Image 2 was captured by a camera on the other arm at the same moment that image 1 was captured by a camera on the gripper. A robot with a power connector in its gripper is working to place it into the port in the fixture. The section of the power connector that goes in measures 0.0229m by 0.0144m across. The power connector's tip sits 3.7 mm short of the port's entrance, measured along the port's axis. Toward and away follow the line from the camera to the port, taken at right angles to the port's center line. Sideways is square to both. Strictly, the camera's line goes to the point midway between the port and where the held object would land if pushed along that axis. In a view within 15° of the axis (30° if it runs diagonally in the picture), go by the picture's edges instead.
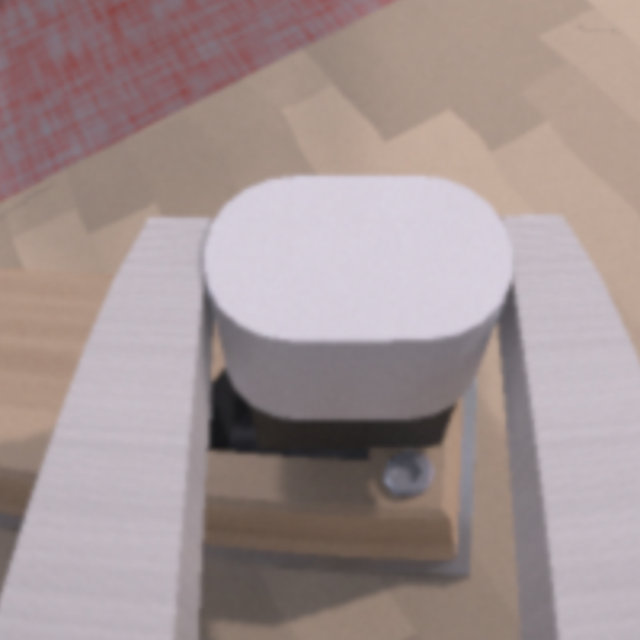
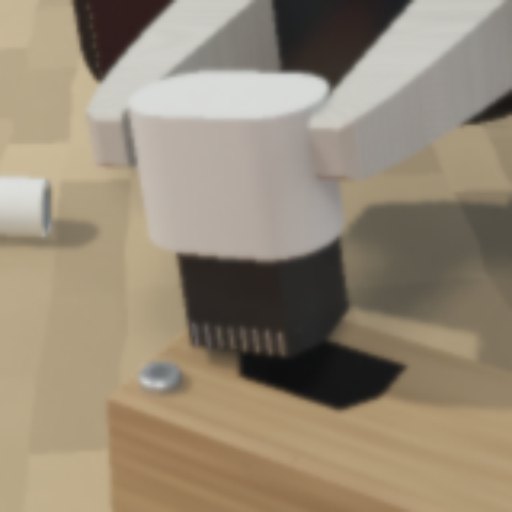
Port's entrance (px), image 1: (286, 404)
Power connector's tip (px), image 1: (349, 397)
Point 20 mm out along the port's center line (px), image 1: (254, 342)
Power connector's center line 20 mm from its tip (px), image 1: (354, 332)
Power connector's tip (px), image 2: (260, 328)
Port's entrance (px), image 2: (313, 367)
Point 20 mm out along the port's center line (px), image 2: (316, 247)
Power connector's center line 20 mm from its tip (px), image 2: (242, 204)
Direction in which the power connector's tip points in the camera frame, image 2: [0.12, 0.95, 0.28]
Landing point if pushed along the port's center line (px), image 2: (260, 349)
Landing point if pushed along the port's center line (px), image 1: (353, 408)

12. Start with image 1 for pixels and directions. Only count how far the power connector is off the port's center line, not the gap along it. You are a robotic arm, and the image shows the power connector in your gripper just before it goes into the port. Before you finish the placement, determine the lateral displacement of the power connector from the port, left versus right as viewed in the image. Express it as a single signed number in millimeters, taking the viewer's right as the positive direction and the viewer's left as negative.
+8.0 mm

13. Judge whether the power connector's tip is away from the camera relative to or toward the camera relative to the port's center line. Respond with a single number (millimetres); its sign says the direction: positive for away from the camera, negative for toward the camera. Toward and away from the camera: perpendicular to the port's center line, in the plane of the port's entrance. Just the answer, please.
-4.2

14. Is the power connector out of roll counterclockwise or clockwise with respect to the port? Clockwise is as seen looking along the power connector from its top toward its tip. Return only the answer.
Counterclockwise

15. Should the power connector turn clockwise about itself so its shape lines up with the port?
Yes

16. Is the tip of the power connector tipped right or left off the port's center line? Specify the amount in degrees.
7.9° left

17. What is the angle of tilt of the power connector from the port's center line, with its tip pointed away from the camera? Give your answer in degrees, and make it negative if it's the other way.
3.8

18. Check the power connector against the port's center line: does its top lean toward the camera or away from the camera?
Toward

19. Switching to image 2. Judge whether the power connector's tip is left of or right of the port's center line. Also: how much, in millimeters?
7.9 mm left

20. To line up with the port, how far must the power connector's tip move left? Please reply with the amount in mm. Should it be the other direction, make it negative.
-7.9

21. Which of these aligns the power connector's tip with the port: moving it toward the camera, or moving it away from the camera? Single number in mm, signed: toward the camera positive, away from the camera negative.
4.4

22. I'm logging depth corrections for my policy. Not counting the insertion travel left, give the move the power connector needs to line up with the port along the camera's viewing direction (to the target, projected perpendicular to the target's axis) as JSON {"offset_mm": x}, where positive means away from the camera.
{"offset_mm": -4.4}
